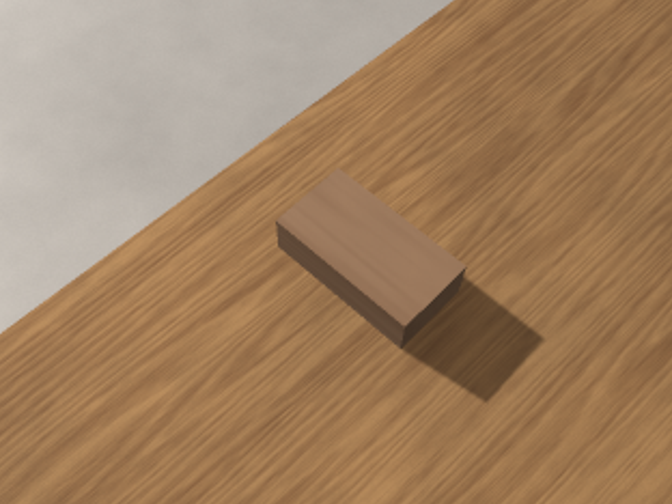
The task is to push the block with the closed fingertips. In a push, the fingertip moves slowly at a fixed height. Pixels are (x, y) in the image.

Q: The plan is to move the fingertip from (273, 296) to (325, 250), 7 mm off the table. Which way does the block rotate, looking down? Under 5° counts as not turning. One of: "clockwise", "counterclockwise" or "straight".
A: clockwise
